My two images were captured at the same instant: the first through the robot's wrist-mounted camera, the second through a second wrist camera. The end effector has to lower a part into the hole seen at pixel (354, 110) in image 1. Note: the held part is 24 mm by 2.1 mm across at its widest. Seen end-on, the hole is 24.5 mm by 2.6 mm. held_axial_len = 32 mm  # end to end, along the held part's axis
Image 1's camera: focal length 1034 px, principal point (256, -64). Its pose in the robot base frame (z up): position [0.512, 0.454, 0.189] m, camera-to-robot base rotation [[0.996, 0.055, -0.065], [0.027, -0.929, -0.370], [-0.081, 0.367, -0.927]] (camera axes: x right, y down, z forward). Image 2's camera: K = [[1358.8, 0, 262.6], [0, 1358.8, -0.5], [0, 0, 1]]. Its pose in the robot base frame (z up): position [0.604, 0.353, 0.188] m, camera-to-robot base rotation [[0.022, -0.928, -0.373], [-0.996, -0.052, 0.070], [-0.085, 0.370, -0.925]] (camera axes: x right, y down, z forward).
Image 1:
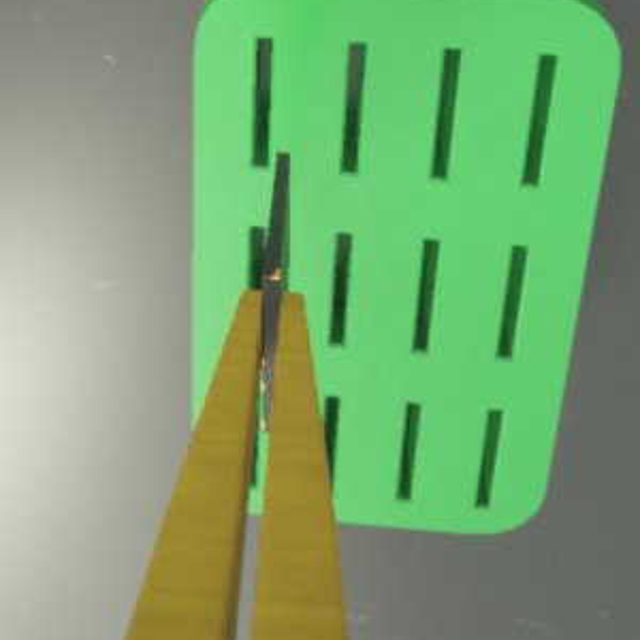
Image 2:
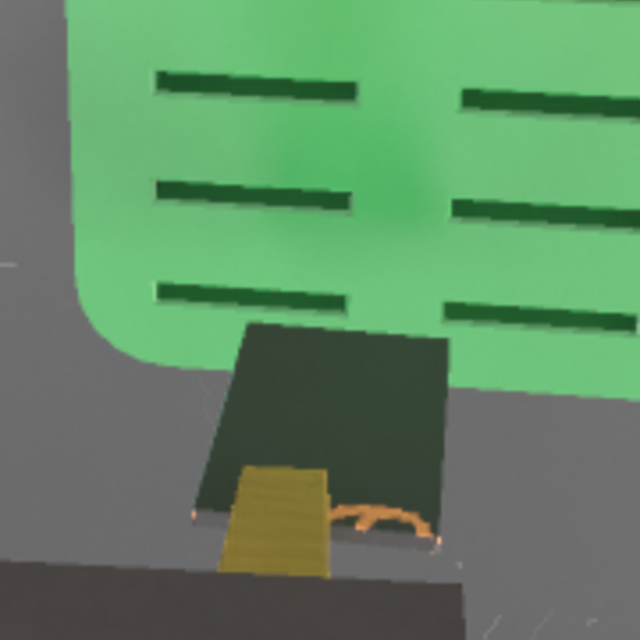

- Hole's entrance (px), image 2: (252, 197)
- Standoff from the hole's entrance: 12.9 mm
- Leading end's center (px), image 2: (347, 336)
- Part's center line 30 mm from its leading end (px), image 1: (271, 347)
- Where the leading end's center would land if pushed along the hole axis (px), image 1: (287, 172)
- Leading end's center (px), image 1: (283, 219)
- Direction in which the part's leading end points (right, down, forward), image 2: [0.16, -0.36, 0.92]
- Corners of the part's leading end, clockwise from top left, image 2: (247, 320), (450, 337), (450, 352), (248, 335)
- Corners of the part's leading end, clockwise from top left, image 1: (276, 151), (290, 151), (289, 285), (276, 284)

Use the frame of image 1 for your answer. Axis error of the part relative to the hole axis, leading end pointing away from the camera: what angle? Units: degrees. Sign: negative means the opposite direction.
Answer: 4

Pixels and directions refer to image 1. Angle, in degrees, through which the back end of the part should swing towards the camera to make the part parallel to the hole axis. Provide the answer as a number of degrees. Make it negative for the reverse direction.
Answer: -4

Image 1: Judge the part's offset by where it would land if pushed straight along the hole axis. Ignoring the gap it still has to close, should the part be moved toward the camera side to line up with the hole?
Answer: Yes

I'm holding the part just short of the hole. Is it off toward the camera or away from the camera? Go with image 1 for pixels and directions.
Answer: It's off away from the camera.

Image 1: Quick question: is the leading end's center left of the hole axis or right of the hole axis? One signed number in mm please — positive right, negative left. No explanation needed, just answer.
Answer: -10.6

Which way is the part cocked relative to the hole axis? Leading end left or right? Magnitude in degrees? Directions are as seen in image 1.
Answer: 0°
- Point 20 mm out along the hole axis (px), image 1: (355, 182)

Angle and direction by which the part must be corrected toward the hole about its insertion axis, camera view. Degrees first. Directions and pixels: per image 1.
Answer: 2° clockwise
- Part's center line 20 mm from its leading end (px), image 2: (327, 449)
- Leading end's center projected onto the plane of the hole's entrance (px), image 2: (350, 275)

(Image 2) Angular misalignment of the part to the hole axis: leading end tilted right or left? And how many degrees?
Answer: Right, 4°

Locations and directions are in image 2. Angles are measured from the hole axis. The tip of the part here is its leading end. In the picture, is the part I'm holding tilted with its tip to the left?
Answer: No

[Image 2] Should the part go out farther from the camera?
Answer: No

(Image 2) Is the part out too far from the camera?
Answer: Yes
